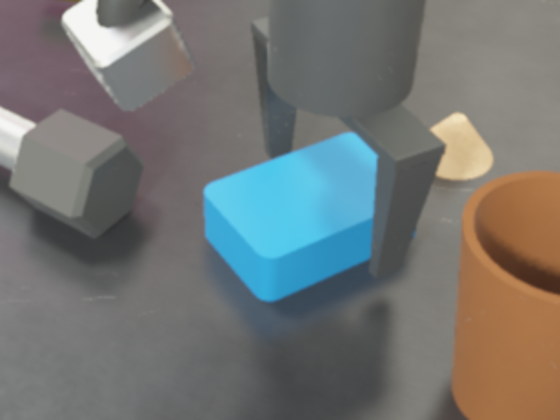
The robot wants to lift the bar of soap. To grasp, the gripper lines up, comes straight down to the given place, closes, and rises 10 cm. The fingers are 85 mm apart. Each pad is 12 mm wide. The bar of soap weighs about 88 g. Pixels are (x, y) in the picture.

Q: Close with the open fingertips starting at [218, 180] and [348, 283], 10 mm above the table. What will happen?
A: It's held firmly, and lifts cleanly.
